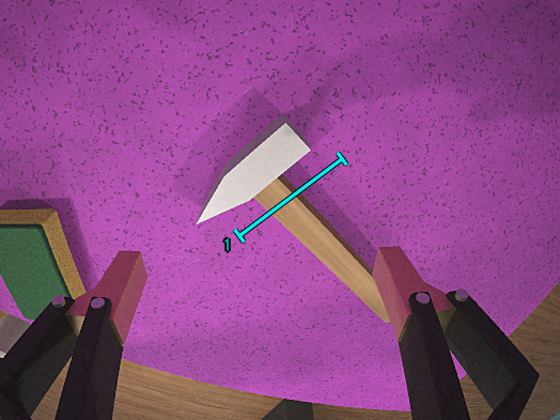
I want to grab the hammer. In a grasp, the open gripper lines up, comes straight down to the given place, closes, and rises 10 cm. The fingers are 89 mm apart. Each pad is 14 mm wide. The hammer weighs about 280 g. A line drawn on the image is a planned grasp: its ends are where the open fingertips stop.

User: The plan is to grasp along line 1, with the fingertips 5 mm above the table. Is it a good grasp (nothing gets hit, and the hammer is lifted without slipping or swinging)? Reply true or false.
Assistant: true
